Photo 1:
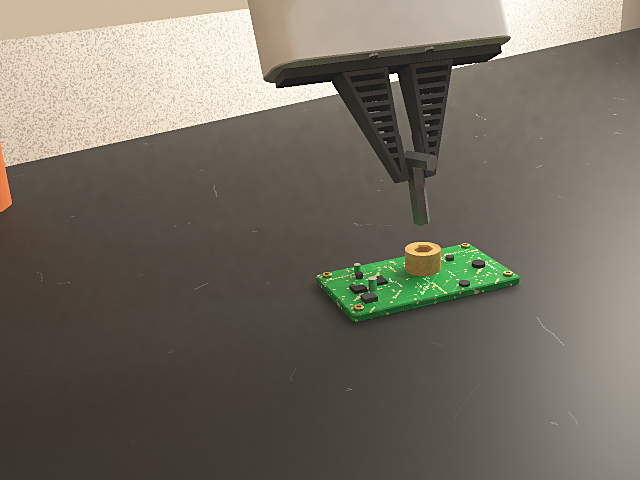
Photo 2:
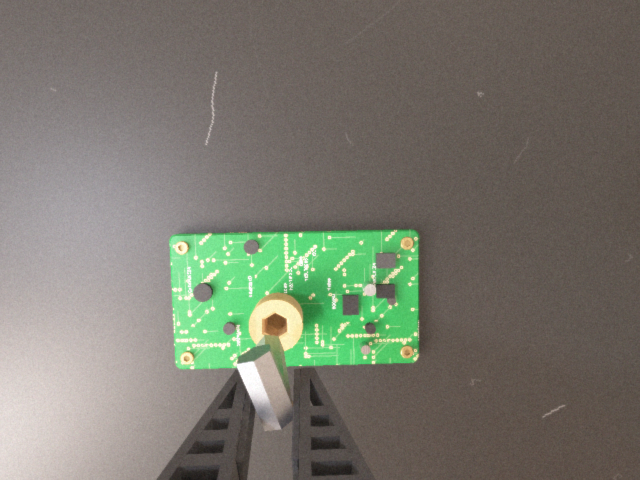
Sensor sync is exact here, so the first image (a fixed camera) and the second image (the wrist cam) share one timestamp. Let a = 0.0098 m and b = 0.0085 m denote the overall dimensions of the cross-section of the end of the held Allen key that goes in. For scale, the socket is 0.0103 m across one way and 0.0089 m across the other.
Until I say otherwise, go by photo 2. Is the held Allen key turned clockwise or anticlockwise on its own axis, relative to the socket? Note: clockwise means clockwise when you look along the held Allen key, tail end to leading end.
anticlockwise
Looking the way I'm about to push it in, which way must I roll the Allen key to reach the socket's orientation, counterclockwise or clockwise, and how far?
Clockwise, 19.6°.
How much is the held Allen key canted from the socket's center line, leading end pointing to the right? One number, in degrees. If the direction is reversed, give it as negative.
-6.8
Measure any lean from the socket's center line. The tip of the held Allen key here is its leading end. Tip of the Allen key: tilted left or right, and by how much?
Left by 6.8°
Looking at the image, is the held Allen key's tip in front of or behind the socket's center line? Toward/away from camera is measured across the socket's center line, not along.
behind
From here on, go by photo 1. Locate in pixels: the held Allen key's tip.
(422,223)
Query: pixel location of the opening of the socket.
(422,248)
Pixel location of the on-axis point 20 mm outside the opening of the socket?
(422,216)
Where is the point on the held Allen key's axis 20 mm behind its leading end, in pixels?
(417,190)
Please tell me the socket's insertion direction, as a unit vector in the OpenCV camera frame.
[0.05, 0.92, 0.38]
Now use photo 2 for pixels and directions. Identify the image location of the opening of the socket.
(275,326)
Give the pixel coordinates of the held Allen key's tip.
(269,346)
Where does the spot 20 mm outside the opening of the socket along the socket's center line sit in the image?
(270,344)
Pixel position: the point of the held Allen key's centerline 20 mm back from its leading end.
(271,370)
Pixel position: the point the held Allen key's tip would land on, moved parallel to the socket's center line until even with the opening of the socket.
(273,332)
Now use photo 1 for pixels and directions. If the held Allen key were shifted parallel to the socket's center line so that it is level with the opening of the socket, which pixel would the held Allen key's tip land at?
(422,246)
